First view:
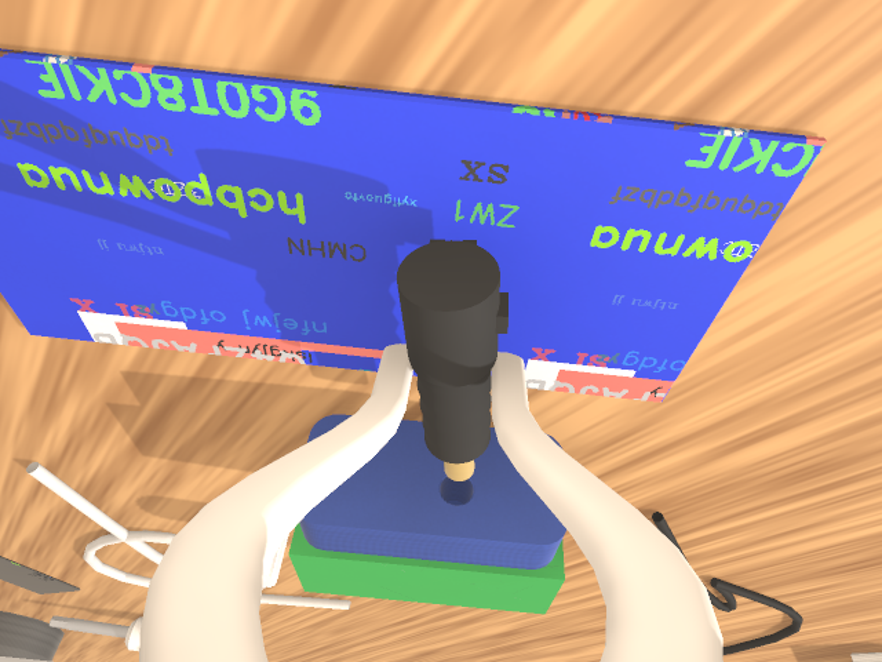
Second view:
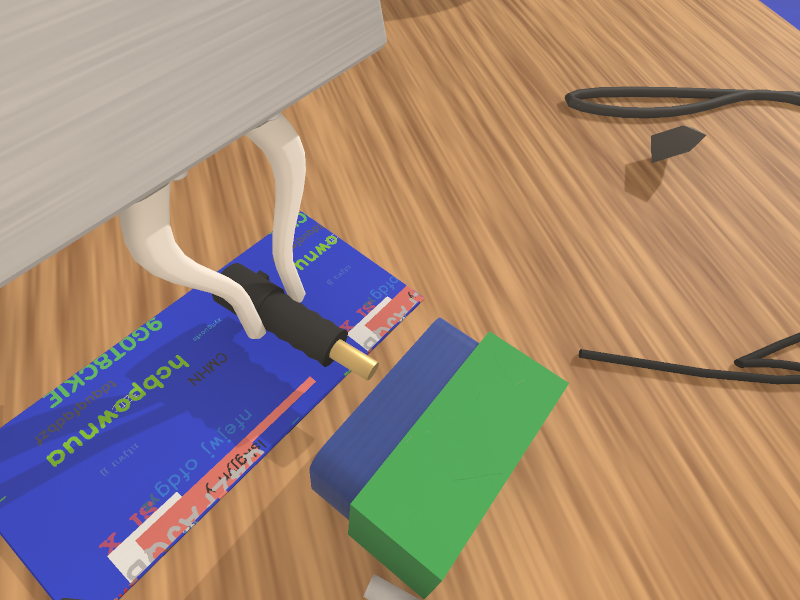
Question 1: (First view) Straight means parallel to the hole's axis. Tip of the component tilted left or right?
Right

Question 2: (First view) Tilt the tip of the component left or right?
Left

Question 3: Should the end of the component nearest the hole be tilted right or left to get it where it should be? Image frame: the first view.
left

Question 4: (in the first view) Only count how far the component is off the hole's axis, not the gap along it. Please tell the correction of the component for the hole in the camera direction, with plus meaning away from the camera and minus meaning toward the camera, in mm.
-2 mm

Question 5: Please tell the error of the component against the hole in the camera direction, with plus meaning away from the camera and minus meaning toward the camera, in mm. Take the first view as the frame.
+2 mm

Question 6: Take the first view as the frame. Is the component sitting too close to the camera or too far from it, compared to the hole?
Too far
